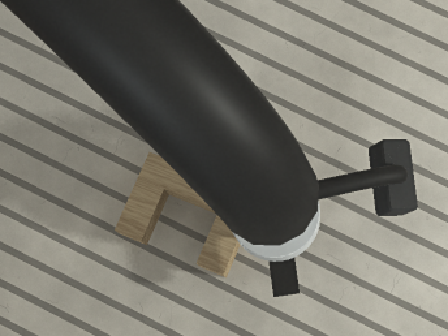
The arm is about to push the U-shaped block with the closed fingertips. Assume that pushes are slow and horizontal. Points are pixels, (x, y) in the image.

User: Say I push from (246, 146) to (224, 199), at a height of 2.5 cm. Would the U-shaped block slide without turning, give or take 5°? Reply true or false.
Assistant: false

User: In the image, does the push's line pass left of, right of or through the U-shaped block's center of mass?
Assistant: Right of it

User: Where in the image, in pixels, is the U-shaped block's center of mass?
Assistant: (190, 208)

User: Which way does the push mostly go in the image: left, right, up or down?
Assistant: down
